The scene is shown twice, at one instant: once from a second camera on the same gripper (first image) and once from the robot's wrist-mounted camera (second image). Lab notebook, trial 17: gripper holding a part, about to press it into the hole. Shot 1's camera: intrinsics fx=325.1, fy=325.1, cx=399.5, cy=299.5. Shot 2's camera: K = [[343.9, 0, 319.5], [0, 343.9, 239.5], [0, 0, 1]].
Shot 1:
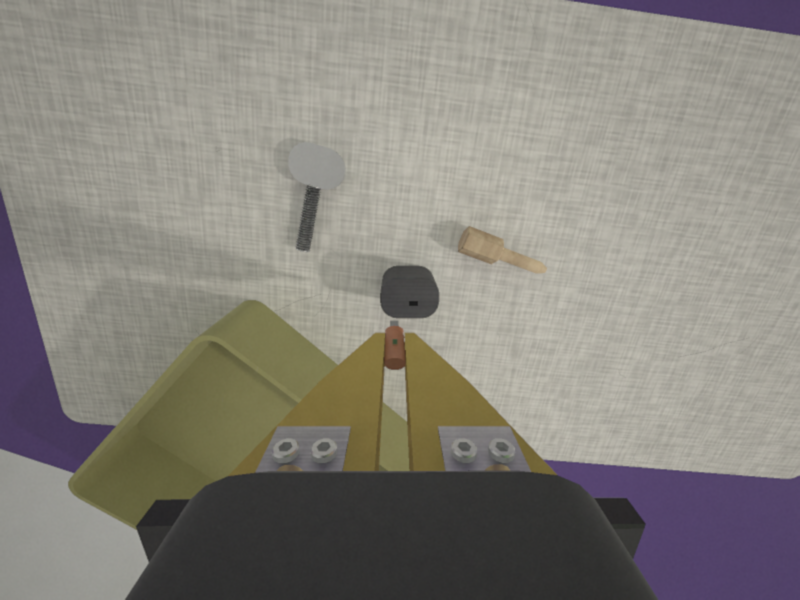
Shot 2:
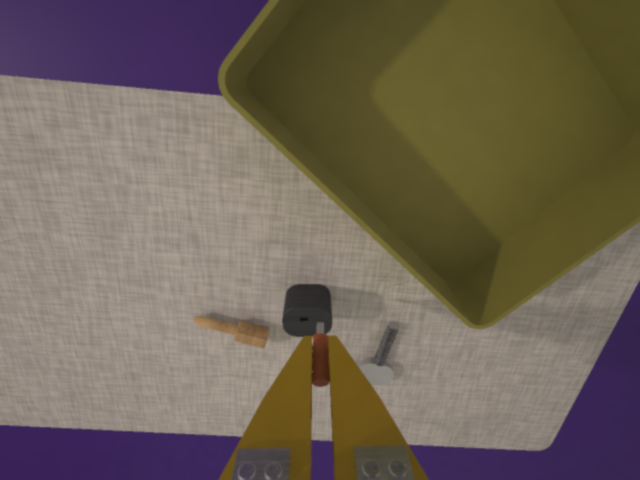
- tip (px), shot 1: [394, 322]
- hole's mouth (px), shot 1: [413, 303]
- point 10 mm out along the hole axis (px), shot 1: [414, 310]
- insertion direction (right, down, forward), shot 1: [-0.01, -0.33, 0.94]
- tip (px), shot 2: [320, 323]
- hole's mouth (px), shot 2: [303, 319]
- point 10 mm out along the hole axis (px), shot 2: [303, 330]
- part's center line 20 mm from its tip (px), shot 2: [320, 350]
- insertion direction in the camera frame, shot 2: [-0.01, -0.41, 0.91]
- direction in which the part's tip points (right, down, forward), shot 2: [0.00, -0.44, 0.90]
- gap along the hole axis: 11.2 mm
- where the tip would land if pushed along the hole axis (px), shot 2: [320, 311]
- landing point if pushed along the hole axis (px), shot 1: [394, 313]
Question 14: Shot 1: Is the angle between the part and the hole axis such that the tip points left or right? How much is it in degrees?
1 deg left
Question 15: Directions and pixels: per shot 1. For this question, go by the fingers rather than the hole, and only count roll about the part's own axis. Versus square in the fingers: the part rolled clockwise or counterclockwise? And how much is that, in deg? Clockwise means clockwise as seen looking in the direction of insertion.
Can't tell exactly from this view: probably between 23 deg clockwise and 9 deg counterclockwise. A closer look or another angle would help.
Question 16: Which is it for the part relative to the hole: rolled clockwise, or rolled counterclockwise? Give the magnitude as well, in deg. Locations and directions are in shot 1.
Hard to tell from this view: somewhere between 9 deg clockwise and 23 deg counterclockwise. I'd look again from closer, or from another side.
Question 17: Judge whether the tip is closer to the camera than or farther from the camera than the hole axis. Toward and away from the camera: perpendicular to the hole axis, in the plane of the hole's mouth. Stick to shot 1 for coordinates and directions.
farther
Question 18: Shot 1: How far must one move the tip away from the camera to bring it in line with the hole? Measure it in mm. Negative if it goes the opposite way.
-4.6
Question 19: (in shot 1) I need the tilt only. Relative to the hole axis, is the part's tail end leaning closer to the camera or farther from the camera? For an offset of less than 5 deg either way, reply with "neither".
neither
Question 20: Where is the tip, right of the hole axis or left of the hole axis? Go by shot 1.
left
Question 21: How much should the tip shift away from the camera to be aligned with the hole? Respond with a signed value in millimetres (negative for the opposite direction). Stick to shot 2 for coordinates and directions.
5.7
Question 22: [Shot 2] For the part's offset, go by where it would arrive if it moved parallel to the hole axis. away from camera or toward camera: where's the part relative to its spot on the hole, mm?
toward camera, 5.7 mm
